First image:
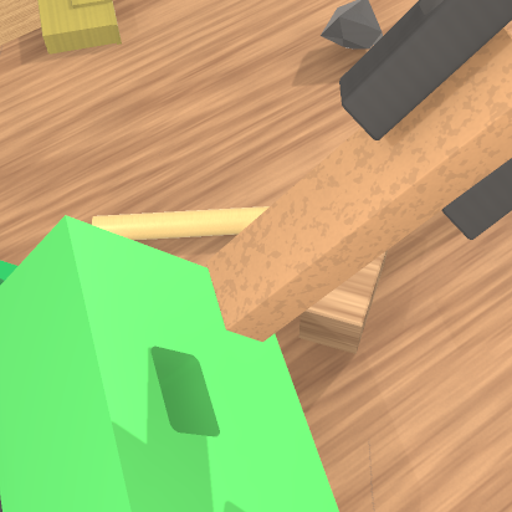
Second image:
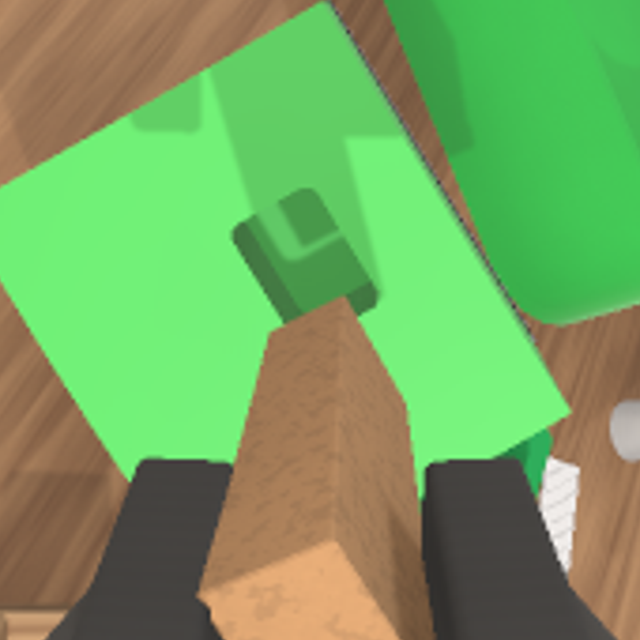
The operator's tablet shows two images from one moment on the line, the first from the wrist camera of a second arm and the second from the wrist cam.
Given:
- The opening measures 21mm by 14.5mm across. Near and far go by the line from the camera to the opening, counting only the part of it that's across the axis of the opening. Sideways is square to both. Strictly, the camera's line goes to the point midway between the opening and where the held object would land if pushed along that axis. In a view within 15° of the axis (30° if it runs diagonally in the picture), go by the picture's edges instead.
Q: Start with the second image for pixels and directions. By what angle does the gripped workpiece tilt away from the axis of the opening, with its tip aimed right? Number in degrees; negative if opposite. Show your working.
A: Tip at (338, 370)
50 mm back along its center line: (329, 540)
If it were straight, that would be at (329, 540)
The difference has a component of 0.0 px left
At about 11.34 px/mm, that's 0.0 / 11.34 = 0.0 mm
Its back end leans asin(0.0 / 50) = 0° that way
Final answer: 0
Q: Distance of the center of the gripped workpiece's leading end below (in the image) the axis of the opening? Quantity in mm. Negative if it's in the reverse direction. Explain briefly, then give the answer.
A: Tip at (338, 370), opening at (305, 266)
Gap along the axis ≈ 19.3 mm
Pushed straight in, it lands at (340, 329)
Its miss has a component of 62.3 px toward the bottom of the picture
Scale that way ≈ 6.46 px/mm
Offset = 62.3 / 6.46 = 9.6 mm
Final answer: +9.6
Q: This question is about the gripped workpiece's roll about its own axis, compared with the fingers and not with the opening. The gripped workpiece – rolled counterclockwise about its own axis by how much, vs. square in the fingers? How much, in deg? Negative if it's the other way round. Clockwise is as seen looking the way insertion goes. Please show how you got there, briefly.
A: Across its tip, its midline runs from (300, 388) to (376, 351)
Square in the fingers, that would run from (295, 369) to (381, 370)
So it's rolled about 28° counterclockwise
Final answer: +28
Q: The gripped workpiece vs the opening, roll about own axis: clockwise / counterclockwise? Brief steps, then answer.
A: Across its tip, its midline runs from (300, 388) to (376, 351)
Matched to the opening, that would run from (301, 389) to (375, 349)
So it's rolled about 3° clockwise
Final answer: Clockwise
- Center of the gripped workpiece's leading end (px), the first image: (234, 302)
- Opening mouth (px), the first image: (185, 391)
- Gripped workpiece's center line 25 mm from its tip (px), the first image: (322, 231)
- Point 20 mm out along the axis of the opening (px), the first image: (249, 343)
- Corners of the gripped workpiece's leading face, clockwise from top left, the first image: (205, 261), (242, 277), (263, 343), (225, 330)
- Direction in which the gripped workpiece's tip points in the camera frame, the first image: [-0.71, 0.51, 0.49]
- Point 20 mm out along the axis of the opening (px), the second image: (298, 301)
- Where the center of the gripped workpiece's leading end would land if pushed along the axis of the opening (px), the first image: (175, 349)
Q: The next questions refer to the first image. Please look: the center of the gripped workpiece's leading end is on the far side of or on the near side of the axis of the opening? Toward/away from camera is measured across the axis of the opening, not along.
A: Far side
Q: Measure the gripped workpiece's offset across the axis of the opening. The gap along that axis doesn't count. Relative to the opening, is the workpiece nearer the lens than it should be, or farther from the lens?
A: Farther
